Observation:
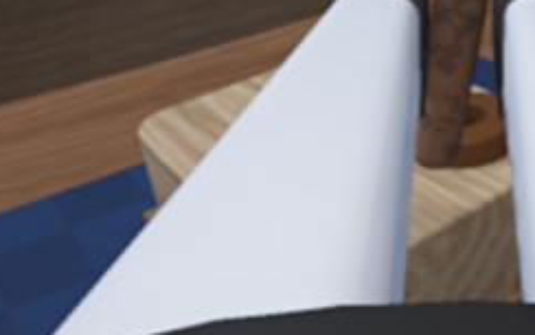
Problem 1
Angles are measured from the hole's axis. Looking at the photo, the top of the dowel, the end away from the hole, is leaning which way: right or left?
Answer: right
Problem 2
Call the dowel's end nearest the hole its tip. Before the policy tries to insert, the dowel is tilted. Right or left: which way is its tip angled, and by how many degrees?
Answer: Left, 14 degrees
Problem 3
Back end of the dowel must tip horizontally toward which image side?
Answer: Left
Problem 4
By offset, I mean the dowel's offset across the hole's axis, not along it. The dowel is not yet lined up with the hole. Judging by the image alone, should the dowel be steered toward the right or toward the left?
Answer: Toward the right
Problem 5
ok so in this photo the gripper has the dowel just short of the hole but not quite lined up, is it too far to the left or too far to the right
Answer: too far to the left
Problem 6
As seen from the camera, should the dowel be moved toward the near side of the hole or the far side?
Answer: far
